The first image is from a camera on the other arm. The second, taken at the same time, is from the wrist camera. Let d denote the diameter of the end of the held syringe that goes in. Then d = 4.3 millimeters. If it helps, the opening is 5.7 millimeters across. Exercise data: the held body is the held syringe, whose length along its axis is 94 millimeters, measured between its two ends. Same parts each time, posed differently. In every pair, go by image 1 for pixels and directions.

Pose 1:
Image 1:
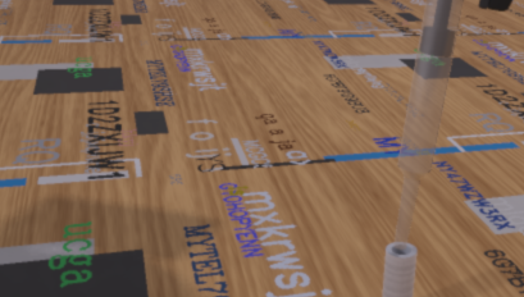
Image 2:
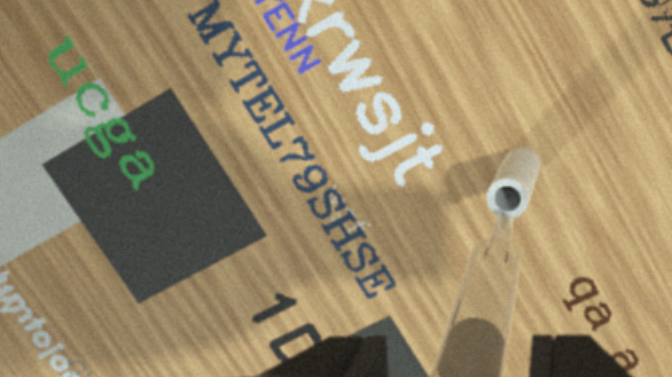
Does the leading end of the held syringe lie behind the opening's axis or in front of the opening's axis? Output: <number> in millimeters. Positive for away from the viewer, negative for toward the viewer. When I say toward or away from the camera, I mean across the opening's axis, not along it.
-3.6
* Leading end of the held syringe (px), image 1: (399, 246)
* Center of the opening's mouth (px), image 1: (401, 249)
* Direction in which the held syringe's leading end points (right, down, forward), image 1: [-0.16, 0.93, 0.33]

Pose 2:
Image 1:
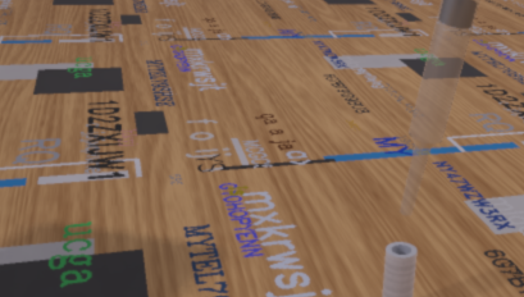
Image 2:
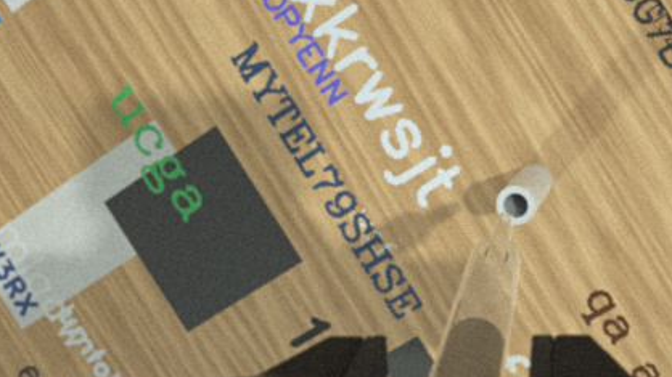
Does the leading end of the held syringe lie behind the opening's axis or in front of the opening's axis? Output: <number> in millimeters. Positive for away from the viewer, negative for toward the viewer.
0.1
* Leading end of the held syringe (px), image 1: (405, 212)
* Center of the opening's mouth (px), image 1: (401, 249)
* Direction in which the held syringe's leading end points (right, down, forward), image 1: [-0.21, 0.88, 0.43]

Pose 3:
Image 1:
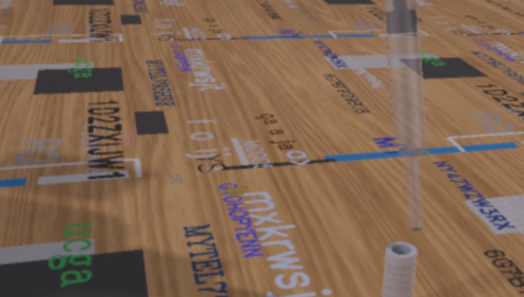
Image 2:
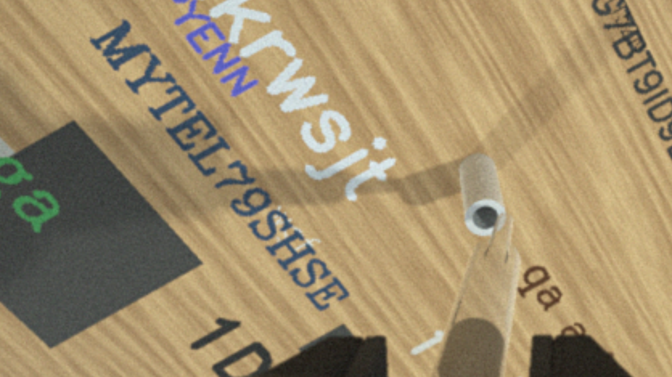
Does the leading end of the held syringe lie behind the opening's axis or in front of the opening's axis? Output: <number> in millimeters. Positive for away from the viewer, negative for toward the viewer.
2.2
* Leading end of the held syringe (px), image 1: (416, 229)
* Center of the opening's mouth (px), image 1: (401, 249)
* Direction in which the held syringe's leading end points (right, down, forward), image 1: [0.08, 0.98, 0.16]

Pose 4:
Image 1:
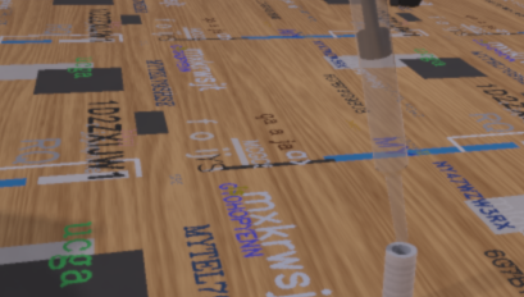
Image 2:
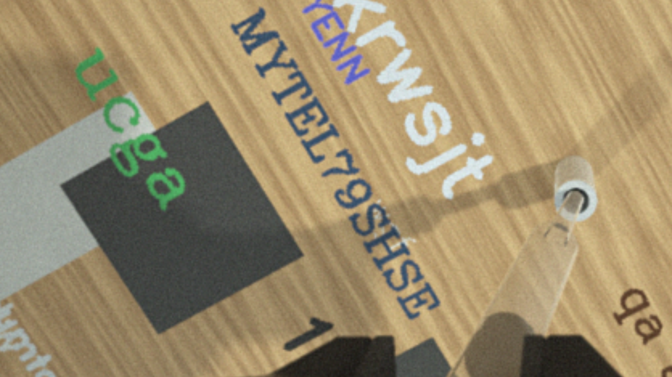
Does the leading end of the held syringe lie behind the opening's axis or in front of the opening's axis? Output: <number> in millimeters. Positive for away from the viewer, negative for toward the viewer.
1.3
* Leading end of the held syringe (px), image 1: (402, 239)
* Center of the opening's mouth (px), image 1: (401, 249)
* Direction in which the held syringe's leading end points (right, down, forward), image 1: [0.13, 0.89, 0.43]
